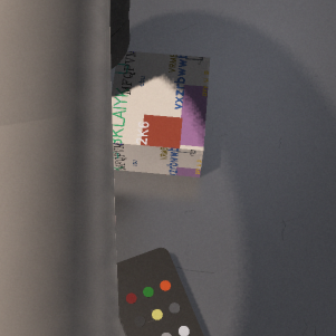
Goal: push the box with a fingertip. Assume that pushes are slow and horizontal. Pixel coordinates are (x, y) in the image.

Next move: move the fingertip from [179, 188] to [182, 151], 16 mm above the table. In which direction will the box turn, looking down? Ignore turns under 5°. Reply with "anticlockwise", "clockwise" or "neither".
anticlockwise

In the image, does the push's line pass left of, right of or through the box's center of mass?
Right of it

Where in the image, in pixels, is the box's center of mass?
[158, 113]

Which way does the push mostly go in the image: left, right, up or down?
up
